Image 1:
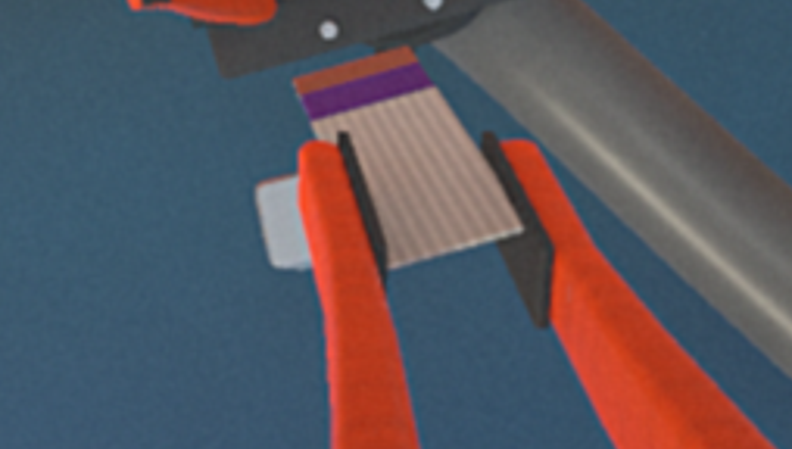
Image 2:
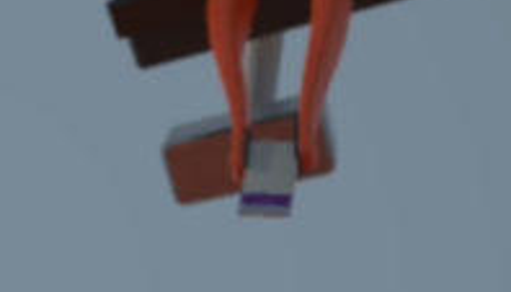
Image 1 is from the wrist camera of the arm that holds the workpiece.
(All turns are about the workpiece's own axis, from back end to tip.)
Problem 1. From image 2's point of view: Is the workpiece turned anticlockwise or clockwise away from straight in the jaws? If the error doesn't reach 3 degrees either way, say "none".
clockwise
